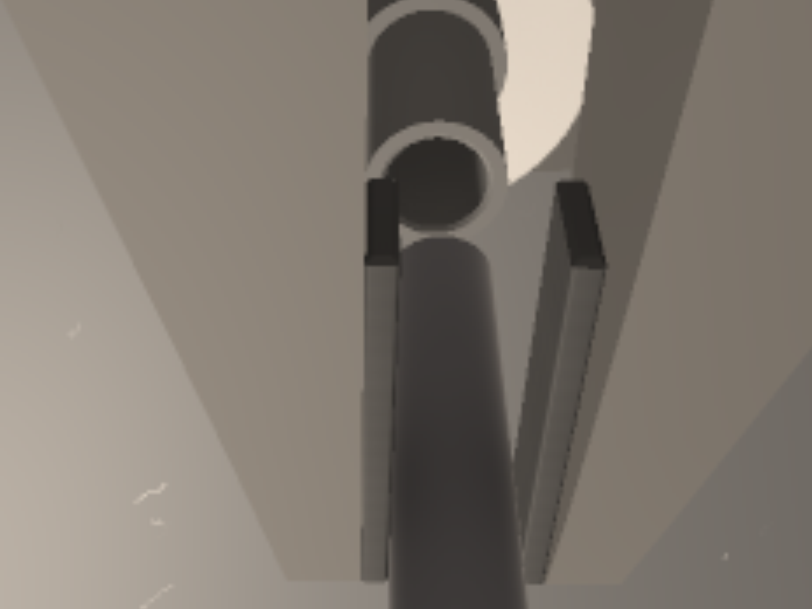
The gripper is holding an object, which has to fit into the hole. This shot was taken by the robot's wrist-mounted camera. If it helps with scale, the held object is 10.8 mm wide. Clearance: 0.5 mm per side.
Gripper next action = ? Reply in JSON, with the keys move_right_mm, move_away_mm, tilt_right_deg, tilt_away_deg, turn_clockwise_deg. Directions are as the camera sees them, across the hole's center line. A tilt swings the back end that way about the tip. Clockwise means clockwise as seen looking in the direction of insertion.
{"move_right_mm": 0.3, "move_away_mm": -0.1, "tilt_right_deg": 0, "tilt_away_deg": 0, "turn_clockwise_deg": 0}
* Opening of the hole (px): [436, 186]
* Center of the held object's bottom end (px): [439, 279]
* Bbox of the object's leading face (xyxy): [387, 236, 491, 320]
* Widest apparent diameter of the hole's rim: 104 px
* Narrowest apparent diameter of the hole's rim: 88 px
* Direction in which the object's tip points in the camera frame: [0.02, -0.72, 0.69]
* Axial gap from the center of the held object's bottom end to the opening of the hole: 17.0 mm
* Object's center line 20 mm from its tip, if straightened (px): [448, 414]
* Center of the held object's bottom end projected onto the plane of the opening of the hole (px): [433, 187]
